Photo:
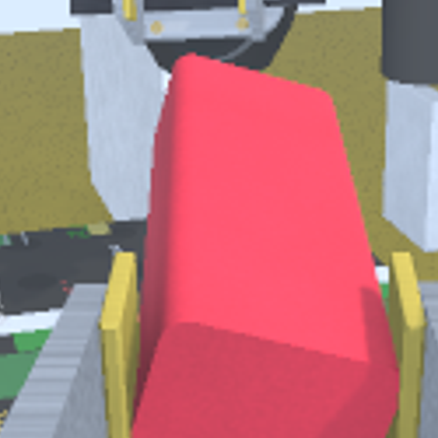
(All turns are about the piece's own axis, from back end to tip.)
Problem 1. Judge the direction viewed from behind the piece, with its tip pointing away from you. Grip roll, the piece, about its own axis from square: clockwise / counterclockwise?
clockwise

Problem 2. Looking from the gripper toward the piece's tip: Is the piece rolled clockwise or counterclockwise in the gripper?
clockwise

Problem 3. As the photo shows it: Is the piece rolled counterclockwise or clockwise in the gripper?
clockwise

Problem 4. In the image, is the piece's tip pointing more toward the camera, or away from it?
away

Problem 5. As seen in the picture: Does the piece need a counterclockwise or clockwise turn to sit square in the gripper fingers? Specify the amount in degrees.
counterclockwise, 17°
